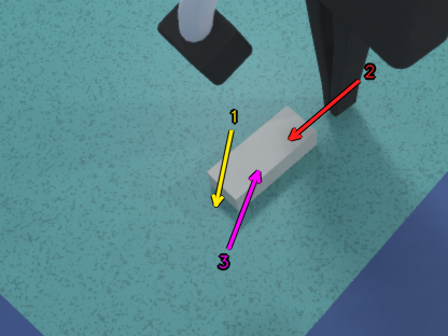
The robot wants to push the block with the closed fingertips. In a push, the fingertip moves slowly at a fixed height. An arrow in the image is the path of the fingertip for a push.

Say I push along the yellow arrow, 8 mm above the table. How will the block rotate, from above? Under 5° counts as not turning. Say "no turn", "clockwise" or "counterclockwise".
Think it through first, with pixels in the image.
The push goes from (231, 131) to (216, 205).
In the image, it goes mostly down.
The center of mass is at (263, 157).
The push's line passes left of the center of mass.
Pushing down, left of the center of mass, turns it counterclockwise.
Answer: counterclockwise
